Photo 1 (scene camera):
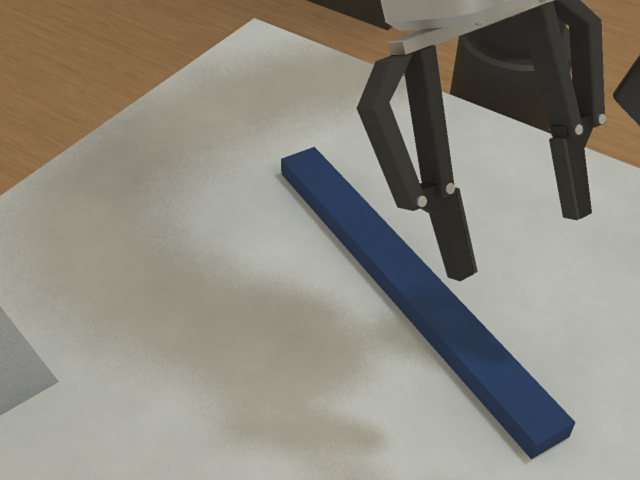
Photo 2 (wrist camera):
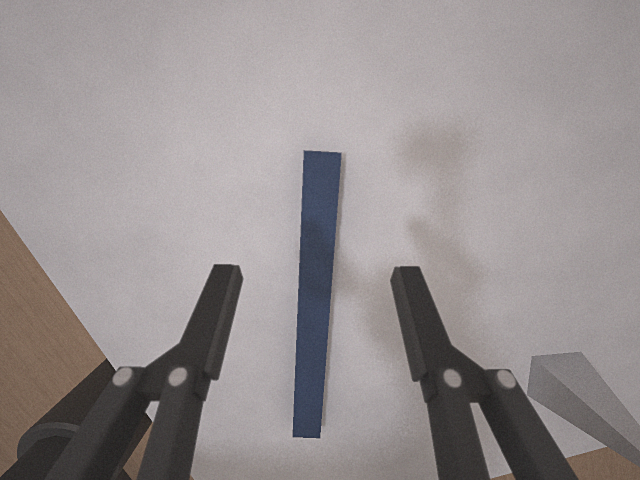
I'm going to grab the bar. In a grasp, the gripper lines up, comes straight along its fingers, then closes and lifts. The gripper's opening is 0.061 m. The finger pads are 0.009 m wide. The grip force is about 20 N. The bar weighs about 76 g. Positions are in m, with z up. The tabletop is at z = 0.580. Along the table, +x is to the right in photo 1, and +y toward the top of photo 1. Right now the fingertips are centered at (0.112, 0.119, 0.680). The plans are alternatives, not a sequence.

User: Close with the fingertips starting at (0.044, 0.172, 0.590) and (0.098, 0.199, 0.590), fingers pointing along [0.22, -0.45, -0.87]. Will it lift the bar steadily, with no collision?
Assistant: Yes

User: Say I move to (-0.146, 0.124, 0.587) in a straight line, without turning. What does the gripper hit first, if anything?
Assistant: The steel pyramid

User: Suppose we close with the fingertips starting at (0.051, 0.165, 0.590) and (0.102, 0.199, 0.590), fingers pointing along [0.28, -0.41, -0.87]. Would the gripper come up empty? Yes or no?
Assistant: No

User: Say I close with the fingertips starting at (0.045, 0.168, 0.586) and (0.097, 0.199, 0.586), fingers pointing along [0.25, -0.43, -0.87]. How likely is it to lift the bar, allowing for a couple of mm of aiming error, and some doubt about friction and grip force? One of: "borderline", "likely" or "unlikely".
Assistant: likely

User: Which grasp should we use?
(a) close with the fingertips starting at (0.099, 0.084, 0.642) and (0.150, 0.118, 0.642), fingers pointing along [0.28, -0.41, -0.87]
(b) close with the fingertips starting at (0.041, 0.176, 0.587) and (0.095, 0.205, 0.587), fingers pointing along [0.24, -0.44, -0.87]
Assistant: (b)

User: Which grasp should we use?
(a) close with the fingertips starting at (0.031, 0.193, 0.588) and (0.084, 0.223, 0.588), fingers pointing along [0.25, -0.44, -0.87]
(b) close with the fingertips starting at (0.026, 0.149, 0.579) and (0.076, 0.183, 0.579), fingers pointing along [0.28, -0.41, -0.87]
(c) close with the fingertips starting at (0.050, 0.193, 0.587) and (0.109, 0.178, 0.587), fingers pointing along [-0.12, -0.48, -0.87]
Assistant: (a)

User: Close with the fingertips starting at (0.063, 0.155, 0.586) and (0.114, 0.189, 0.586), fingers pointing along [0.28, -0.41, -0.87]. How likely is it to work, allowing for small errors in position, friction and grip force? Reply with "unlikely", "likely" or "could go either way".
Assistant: likely
